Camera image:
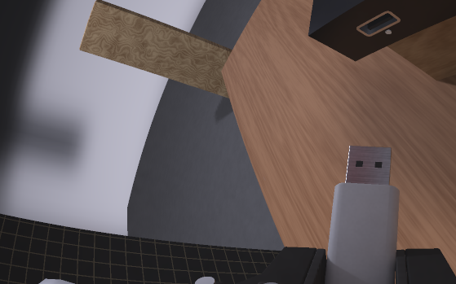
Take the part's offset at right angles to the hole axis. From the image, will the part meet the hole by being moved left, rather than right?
No
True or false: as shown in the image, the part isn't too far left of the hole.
False
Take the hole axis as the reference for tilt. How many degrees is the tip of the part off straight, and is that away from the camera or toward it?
8.5°, away from the camera
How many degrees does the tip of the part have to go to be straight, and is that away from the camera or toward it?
8.5°, toward the camera
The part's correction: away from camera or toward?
Toward the camera.
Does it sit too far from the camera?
Yes.
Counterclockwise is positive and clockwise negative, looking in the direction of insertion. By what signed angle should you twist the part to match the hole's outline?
+40.0°
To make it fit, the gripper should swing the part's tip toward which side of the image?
Left
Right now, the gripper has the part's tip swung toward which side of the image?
Right
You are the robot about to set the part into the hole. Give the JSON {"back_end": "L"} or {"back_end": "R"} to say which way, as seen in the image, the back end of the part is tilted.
{"back_end": "L"}
